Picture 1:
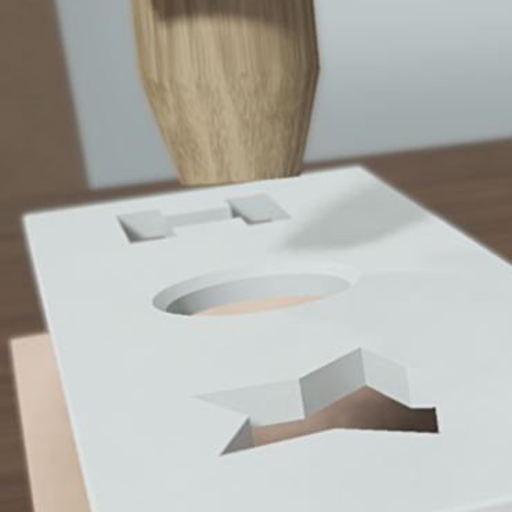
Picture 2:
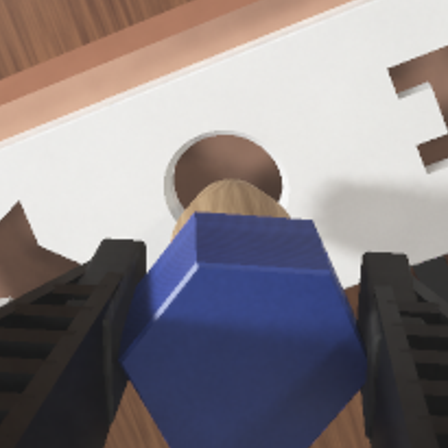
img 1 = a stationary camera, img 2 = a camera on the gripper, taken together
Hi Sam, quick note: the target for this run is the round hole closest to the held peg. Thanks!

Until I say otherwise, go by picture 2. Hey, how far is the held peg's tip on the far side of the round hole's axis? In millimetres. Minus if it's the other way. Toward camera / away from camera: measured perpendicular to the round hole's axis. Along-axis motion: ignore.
-1.0

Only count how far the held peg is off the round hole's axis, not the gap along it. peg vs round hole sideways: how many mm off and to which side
2.0 mm, right

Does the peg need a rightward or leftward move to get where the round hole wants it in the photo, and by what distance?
Leftward, 2.0 mm

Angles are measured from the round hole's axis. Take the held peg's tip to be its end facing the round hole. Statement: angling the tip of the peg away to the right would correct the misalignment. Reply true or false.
true

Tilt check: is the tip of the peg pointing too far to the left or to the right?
left

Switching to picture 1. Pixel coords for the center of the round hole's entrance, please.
(257,286)

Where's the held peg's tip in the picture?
(241,180)

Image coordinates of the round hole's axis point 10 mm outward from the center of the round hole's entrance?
(246,211)

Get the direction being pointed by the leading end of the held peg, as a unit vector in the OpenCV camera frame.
[0.07, 0.99, 0.15]

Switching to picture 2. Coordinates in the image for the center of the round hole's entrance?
(226,189)

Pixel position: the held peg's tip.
(230,214)

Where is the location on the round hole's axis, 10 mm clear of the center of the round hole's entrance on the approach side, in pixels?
(221,209)

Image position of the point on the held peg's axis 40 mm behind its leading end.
(245,330)

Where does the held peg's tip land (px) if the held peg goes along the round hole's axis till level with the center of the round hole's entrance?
(236,187)

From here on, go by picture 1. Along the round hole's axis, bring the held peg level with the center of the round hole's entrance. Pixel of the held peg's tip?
(257,282)
